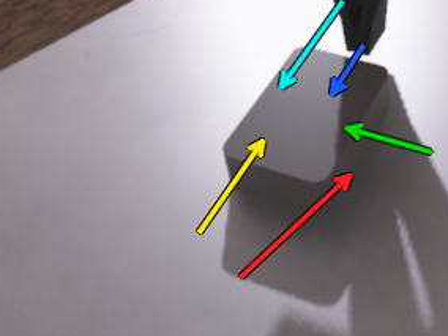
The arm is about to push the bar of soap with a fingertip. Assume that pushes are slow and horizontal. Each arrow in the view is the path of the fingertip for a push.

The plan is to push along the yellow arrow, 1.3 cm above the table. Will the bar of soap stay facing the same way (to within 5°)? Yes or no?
No

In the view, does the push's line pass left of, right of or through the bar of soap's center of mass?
Left of it

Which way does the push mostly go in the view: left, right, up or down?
up

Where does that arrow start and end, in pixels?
From (199, 231) to (262, 141)
